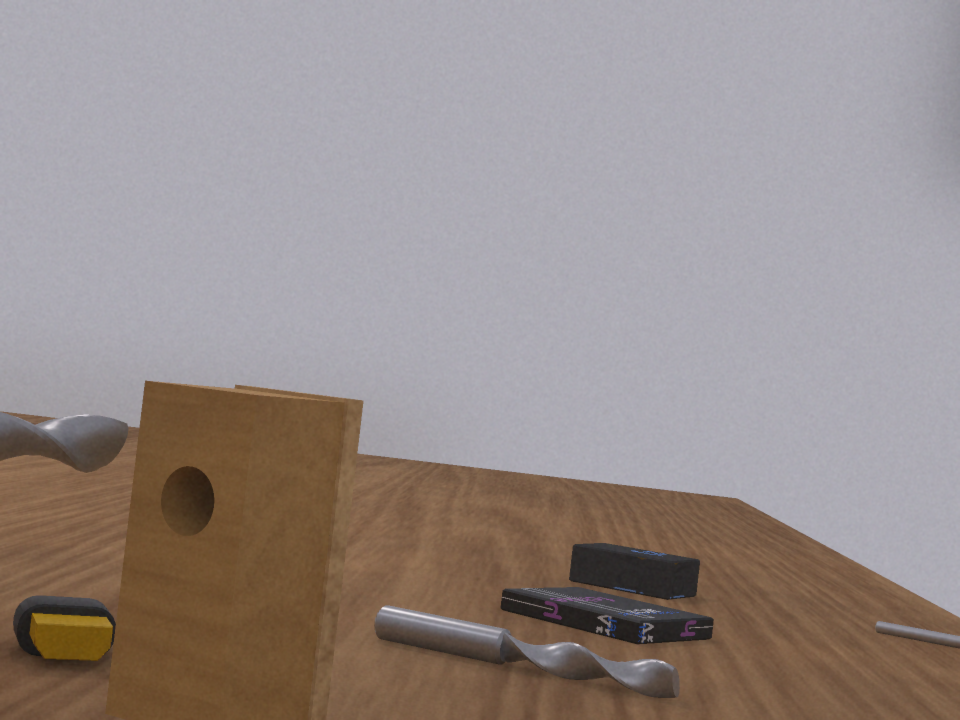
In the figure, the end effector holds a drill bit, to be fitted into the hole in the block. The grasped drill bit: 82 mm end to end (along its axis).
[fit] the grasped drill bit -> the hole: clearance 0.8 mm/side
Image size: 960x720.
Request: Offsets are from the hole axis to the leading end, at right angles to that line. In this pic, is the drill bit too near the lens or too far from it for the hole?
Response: Too far
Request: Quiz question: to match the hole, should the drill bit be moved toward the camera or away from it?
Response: Toward it
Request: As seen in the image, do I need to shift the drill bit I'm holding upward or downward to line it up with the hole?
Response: downward
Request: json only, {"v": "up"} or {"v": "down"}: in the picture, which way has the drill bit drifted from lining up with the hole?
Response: {"v": "up"}
